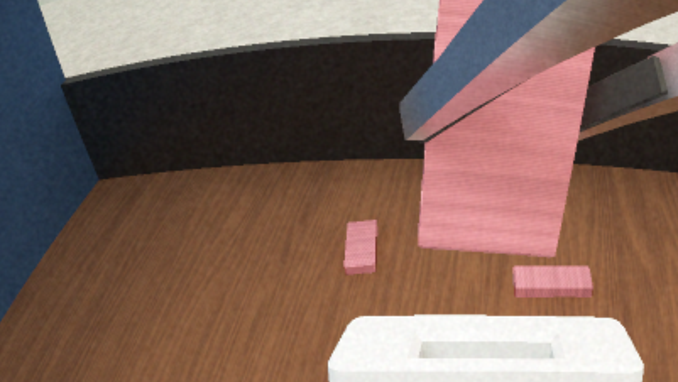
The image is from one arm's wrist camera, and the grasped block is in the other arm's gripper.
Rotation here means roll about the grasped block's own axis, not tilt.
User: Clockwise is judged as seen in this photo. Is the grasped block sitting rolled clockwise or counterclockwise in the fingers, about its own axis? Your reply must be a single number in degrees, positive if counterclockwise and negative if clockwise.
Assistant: -30

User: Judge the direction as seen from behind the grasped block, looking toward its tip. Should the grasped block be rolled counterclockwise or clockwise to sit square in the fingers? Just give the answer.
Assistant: counterclockwise

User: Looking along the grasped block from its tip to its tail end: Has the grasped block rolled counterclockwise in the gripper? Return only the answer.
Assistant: yes
